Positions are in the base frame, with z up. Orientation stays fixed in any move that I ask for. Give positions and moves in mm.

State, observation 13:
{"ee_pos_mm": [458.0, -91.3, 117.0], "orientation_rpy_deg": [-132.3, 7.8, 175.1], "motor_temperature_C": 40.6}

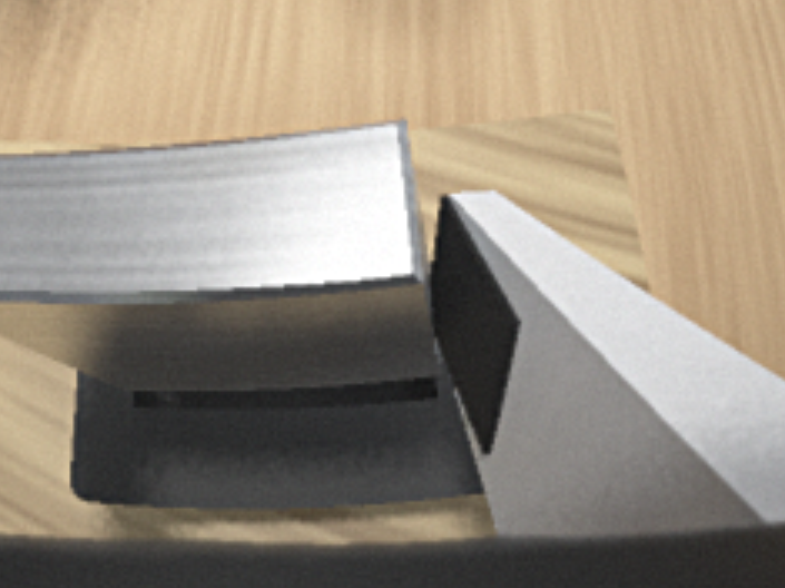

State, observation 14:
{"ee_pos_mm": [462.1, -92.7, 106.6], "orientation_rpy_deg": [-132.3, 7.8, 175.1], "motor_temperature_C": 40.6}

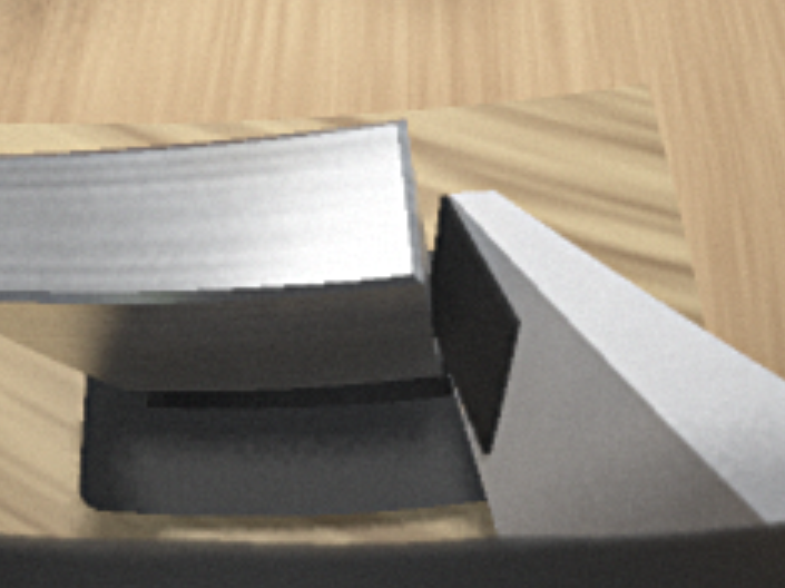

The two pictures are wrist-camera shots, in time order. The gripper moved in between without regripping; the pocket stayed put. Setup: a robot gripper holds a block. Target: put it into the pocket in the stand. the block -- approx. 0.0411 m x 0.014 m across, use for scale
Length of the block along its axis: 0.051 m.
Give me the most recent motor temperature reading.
40.6 C
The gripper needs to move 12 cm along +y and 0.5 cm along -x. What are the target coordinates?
[457.1, 27.3, 106.6]
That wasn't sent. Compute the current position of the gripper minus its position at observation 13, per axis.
[4.1, -1.4, -10.4]
